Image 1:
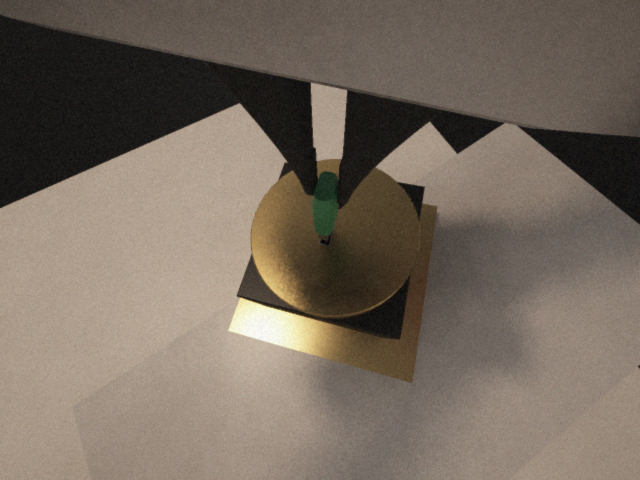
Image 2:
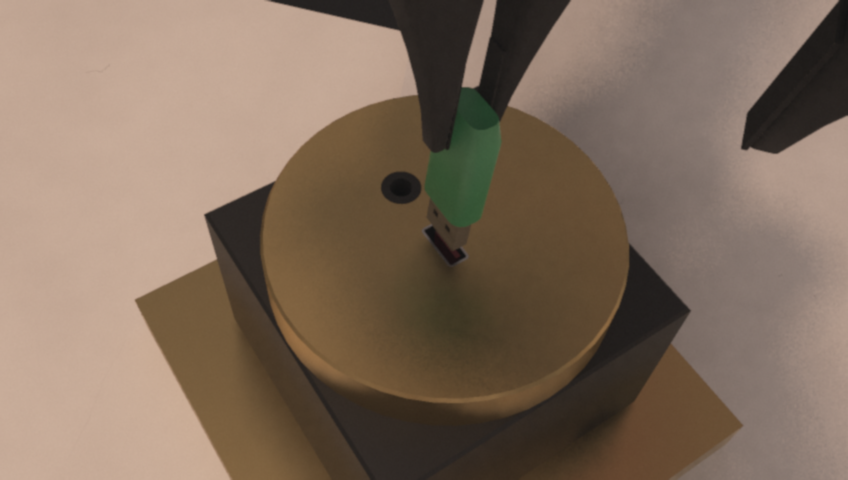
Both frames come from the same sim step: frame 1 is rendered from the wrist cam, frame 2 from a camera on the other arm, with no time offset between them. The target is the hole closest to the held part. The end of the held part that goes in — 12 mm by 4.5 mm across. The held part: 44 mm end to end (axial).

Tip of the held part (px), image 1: (326, 229)
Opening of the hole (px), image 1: (327, 233)
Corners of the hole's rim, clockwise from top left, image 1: (325, 222), (334, 224), (328, 245), (319, 243)
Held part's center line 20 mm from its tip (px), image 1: (326, 213)
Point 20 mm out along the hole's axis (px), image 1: (324, 218)
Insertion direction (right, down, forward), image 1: [0.07, 0.31, 0.95]
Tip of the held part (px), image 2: (446, 230)
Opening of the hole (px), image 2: (445, 243)
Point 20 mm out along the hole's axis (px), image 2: (450, 197)
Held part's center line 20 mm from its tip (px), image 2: (457, 180)
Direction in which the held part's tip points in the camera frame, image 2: [-0.11, 0.58, 0.81]
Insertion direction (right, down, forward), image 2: [-0.04, 0.55, 0.84]
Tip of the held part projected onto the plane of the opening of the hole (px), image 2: (444, 243)
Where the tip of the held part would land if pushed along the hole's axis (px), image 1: (327, 233)
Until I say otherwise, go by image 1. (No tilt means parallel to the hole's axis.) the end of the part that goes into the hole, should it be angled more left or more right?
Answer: right
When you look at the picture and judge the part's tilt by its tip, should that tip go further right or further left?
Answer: The tip should go further right.
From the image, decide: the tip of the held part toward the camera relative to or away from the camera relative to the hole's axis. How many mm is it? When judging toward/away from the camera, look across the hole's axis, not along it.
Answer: 0 mm
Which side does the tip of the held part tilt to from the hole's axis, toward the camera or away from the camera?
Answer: Away
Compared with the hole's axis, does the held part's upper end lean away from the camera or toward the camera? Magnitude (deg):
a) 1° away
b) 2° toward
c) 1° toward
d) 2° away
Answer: b
